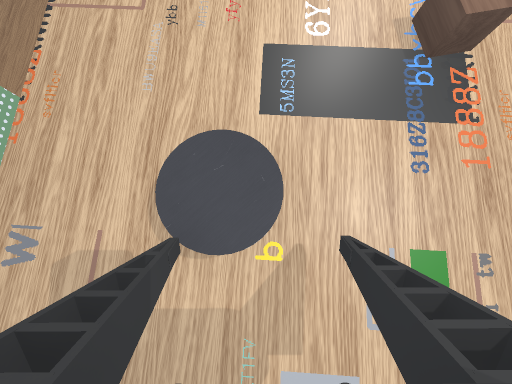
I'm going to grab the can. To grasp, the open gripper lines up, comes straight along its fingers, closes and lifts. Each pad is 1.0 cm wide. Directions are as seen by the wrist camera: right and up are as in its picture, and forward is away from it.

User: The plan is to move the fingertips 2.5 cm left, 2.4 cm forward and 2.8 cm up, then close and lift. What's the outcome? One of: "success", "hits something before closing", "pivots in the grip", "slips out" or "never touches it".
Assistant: success

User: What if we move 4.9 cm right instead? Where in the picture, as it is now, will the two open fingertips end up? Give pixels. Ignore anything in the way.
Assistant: (259, 244) and (420, 243)

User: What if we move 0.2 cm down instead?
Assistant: (179, 248) and (339, 246)

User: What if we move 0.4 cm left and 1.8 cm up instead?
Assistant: (173, 215) and (333, 213)
